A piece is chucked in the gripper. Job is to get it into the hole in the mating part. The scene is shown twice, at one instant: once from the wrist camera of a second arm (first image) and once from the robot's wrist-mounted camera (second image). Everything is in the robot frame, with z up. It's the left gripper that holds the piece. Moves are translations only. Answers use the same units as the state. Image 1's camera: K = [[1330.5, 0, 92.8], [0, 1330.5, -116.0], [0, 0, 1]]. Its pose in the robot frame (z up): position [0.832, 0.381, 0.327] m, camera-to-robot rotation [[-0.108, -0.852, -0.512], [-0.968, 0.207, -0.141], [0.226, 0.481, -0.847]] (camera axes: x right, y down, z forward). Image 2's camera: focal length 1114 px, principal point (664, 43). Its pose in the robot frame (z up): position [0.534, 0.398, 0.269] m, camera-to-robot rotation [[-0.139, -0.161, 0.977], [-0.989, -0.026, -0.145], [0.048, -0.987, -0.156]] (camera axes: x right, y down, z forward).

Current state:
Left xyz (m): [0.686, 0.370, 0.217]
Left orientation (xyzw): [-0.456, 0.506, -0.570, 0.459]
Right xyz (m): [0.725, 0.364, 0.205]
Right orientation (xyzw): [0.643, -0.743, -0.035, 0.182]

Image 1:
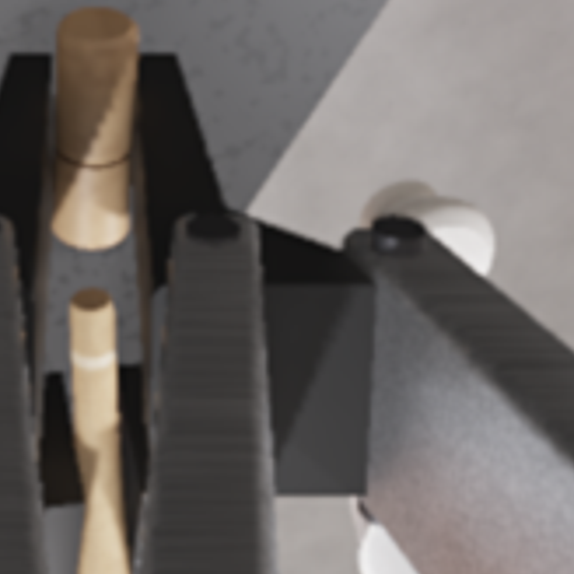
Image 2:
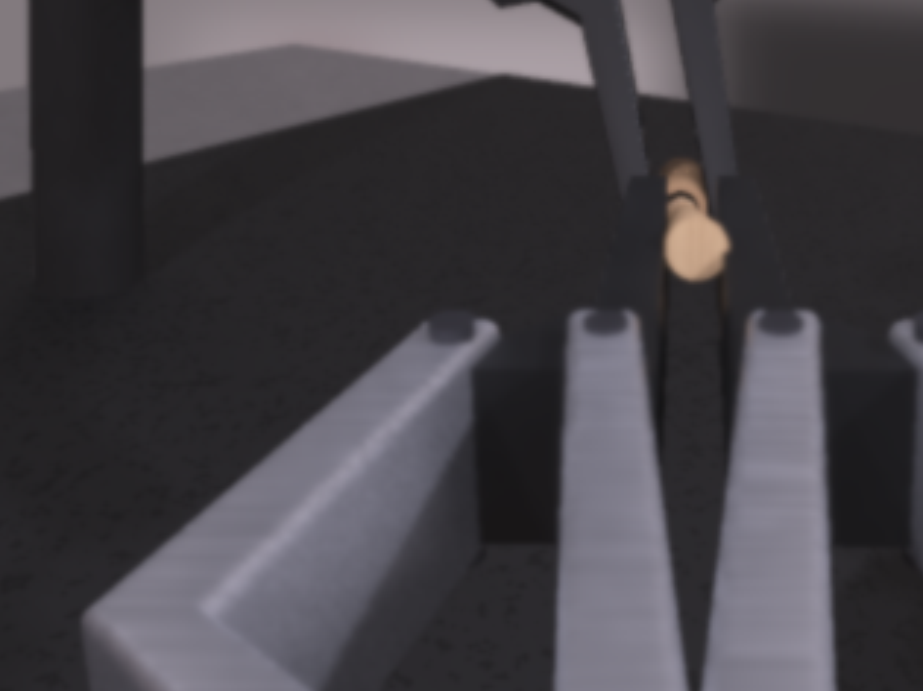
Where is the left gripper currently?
[0.686, 0.370, 0.217]
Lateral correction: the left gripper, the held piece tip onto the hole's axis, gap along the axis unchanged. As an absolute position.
[0.686, 0.370, 0.216]
